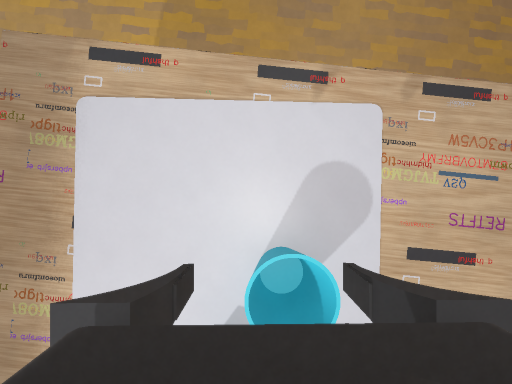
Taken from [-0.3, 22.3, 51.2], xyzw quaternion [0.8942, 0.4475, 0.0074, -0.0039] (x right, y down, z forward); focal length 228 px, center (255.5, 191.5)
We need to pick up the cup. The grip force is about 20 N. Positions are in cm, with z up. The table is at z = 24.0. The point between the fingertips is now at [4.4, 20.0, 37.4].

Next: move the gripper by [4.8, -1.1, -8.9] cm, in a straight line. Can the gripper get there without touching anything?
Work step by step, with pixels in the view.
Path of the gripper's tip: [268, 276] to [282, 288]
Height above the table: 13.4 cm to 4.5 cm
After 6.6 cm, a finger hits the cup at [332, 276].
Answer: No
